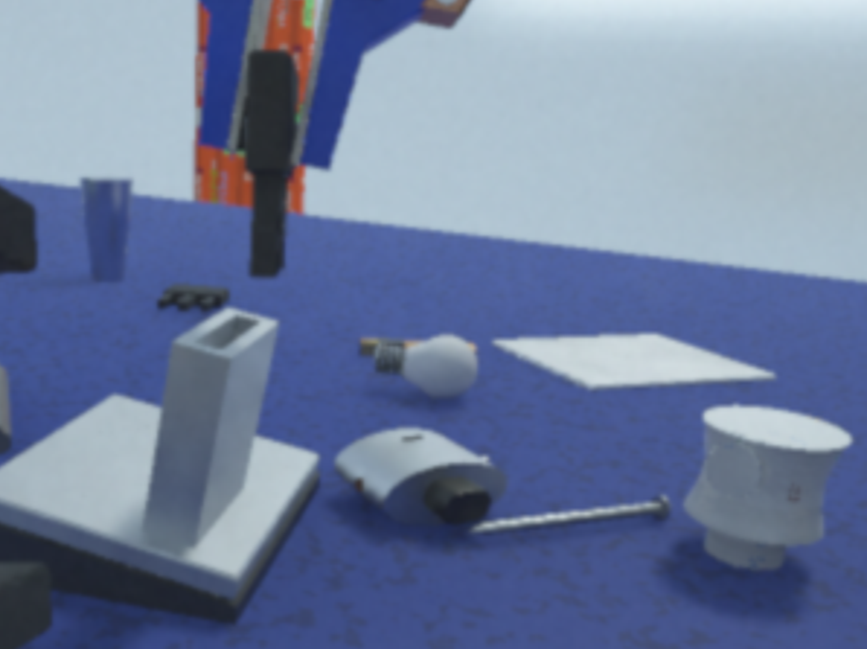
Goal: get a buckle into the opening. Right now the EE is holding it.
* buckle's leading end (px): (267, 272)
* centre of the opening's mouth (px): (229, 331)
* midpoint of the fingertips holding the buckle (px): (266, 158)
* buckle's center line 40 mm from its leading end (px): (275, 64)
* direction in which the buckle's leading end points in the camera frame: [-0.03, 0.96, 0.28]
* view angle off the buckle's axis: 85 degrees
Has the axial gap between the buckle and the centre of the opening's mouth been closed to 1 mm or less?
no
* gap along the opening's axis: 14 mm
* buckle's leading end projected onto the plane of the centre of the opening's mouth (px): (254, 338)
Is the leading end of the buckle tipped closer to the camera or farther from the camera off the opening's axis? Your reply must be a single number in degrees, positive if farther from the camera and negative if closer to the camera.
-7
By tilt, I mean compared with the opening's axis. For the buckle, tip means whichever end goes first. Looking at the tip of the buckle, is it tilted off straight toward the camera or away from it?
Toward
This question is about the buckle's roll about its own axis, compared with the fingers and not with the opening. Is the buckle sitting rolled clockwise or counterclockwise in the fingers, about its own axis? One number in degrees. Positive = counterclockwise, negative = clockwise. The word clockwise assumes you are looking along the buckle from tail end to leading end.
0
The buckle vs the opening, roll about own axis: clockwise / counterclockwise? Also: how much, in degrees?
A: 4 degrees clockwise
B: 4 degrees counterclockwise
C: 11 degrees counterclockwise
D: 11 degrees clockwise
C
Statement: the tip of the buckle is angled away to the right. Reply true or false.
true
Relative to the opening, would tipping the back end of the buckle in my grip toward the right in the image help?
Yes
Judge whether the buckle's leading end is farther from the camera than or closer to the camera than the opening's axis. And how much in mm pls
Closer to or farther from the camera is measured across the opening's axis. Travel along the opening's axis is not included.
Unclear from this view: probably between 8 mm closer and 2 mm farther. I'd look again from closer, or from another side.
